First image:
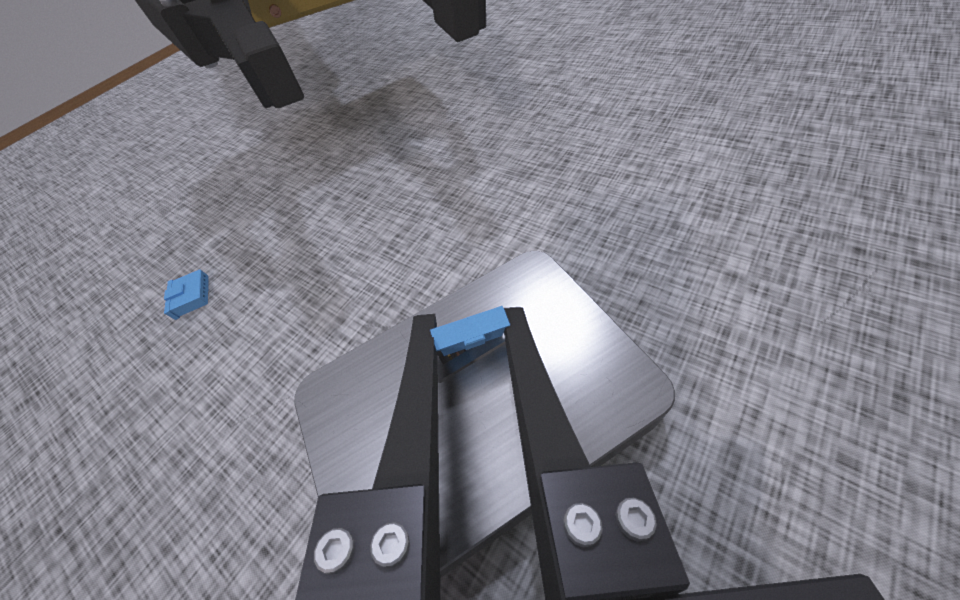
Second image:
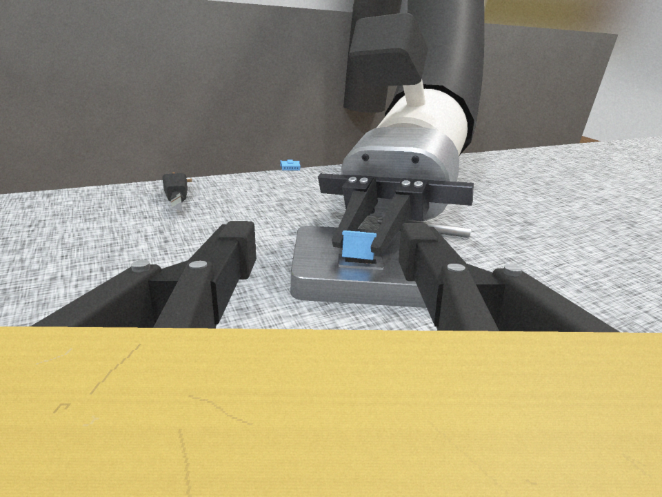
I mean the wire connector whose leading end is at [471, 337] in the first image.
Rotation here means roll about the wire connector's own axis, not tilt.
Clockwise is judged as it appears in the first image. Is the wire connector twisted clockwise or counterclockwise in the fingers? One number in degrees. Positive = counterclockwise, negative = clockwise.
+14
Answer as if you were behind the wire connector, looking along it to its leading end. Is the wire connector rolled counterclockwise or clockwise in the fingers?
Counterclockwise
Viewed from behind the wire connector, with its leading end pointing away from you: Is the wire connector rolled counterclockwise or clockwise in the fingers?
Counterclockwise
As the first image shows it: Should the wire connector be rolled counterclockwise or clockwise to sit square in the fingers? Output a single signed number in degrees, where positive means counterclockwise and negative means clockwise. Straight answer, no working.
-14
